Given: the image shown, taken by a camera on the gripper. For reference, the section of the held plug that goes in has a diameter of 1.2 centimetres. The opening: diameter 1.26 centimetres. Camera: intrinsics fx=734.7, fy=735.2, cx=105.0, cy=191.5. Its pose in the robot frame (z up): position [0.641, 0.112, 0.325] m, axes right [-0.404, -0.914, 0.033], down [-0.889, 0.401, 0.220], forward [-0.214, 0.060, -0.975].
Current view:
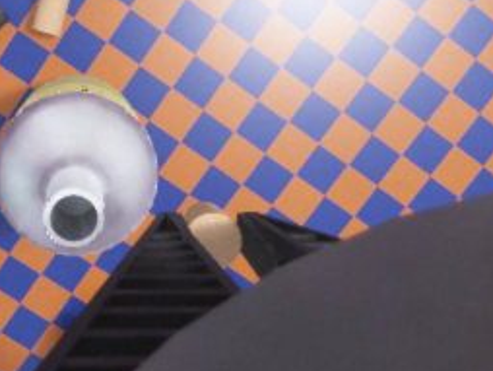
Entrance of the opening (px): (73, 218)
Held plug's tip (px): (203, 221)
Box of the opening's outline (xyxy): [49, 194, 97, 241]
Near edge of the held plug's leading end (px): (198, 202)
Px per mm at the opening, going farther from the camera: 3.7
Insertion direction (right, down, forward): [-0.03, -0.22, 0.98]
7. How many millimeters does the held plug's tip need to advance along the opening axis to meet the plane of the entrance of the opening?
Can't tell exactly from nearly end-on: probably 0 to 15 mm. A look from the side would help.
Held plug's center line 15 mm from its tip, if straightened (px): (213, 237)
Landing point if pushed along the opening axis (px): (201, 219)
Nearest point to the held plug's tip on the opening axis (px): (73, 220)
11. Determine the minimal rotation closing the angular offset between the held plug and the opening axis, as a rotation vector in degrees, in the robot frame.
[2, -7, 0]
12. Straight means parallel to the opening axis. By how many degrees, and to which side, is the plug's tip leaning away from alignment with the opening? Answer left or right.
3 degrees, right
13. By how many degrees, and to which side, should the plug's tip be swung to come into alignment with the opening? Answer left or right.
3 degrees, left
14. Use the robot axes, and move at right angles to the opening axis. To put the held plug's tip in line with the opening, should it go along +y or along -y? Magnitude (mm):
30 mm +y
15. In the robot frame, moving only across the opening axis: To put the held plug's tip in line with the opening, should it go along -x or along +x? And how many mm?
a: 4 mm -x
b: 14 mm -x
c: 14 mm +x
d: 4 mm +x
c
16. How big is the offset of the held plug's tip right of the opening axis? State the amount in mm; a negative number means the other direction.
32
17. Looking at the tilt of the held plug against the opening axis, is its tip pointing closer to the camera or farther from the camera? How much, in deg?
7° farther
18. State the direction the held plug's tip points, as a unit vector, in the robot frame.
[-0.13, -0.04, -0.99]
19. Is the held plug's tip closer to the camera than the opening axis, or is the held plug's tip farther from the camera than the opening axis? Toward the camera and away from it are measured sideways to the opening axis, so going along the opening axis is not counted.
Farther
